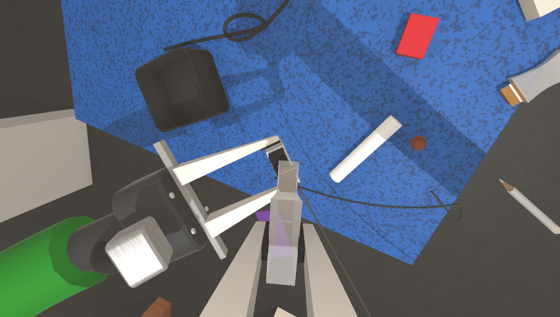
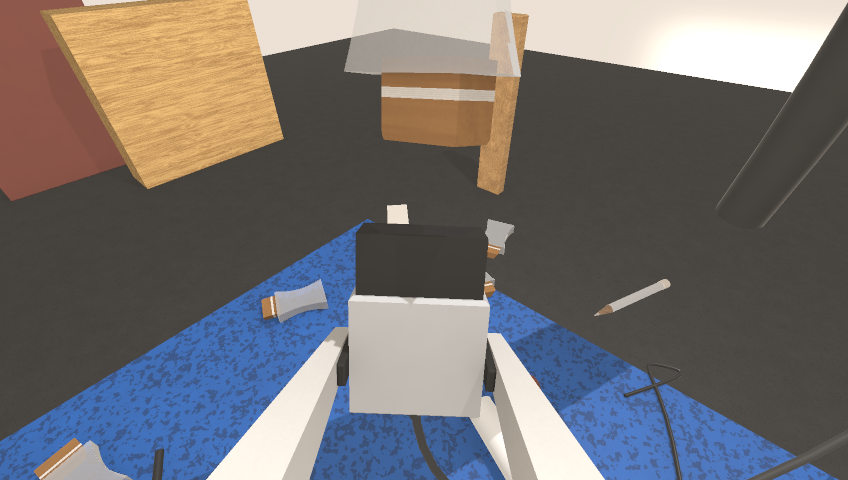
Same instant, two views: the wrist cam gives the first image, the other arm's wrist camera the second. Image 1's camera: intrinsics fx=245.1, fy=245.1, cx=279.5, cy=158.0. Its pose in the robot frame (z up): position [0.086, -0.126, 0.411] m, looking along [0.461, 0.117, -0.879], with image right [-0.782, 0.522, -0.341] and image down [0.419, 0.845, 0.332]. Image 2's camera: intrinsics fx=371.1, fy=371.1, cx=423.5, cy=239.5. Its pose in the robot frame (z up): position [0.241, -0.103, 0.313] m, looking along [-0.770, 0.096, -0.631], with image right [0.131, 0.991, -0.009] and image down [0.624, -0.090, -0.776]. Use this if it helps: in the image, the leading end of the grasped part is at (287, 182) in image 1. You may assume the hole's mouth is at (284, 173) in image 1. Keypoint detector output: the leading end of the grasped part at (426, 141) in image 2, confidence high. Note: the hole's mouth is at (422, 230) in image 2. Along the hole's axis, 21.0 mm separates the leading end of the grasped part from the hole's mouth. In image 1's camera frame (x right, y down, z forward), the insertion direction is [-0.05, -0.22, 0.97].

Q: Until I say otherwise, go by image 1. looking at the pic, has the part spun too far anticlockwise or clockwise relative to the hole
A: clockwise
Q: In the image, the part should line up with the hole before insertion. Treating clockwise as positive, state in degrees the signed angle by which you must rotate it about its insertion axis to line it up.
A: -28°
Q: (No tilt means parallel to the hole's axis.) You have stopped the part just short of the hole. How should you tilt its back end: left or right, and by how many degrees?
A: Right, 7°
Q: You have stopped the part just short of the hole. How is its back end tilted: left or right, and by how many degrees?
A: Left, 7°
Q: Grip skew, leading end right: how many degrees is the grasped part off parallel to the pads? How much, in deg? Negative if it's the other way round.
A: +1
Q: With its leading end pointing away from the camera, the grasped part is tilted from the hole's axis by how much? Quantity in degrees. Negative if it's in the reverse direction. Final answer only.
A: -1
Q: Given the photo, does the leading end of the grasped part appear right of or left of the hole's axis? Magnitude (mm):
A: 0 mm
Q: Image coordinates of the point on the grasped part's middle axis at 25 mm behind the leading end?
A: (286, 199)
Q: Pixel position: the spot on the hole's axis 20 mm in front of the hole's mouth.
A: (287, 182)
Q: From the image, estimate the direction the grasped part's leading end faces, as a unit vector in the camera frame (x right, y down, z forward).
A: [0.05, -0.27, 0.96]
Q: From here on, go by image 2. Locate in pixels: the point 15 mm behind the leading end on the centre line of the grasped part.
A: (429, 69)
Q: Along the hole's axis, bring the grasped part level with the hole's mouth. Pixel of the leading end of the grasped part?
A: (422, 230)
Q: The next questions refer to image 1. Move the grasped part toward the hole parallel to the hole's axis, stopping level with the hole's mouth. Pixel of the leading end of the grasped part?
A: (285, 173)
